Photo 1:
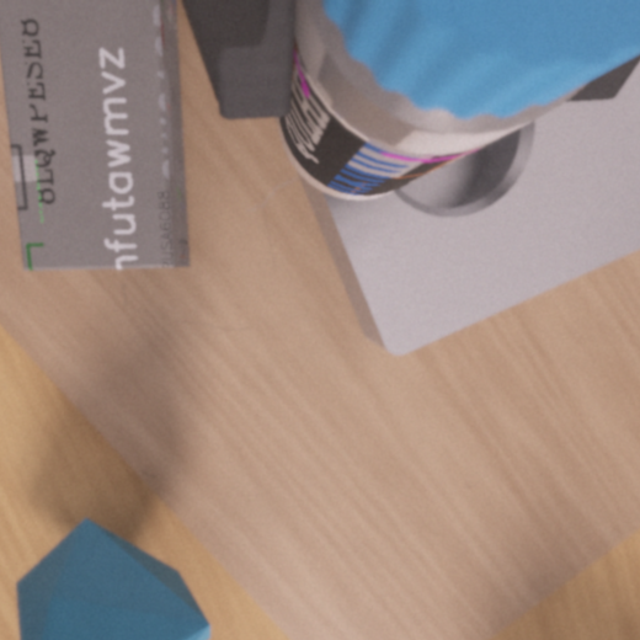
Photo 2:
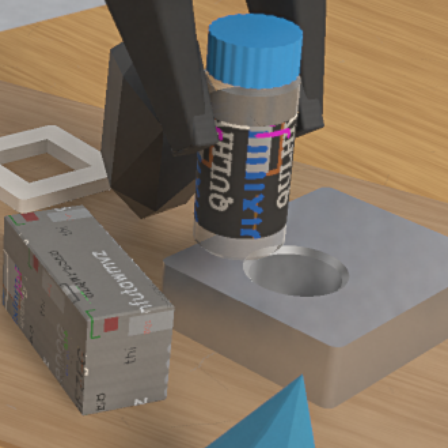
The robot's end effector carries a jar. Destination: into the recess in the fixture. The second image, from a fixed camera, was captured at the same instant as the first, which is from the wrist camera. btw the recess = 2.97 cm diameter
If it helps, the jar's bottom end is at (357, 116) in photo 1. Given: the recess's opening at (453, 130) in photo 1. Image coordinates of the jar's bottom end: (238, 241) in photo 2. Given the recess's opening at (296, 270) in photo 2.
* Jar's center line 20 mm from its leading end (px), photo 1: (383, 79)
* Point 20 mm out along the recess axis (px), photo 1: (499, 101)
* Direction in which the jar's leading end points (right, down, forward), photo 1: [-0.04, -0.20, 0.98]
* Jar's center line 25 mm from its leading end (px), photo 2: (244, 166)
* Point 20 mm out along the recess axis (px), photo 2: (303, 213)
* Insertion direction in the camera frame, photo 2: [-0.06, 0.86, 0.51]
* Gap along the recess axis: 1.4 cm
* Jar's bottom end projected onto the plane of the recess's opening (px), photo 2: (233, 282)
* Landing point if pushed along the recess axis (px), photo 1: (342, 135)

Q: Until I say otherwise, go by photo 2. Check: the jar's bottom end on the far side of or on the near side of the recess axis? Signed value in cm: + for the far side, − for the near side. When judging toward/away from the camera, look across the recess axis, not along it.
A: -1.2

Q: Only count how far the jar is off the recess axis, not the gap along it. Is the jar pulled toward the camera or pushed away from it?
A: pulled

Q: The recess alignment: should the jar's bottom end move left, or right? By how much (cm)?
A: 1.9 cm right

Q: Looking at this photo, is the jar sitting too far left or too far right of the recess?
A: It's sitting too far left.

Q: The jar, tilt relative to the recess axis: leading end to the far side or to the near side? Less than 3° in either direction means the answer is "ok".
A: ok

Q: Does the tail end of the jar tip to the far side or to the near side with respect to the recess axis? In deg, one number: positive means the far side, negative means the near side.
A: -1.5

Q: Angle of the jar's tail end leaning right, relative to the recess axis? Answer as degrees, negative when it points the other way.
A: -1.3

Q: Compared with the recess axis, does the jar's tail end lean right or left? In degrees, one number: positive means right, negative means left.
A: -1.3

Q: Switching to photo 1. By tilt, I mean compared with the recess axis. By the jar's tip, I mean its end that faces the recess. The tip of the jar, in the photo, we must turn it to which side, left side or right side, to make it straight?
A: left
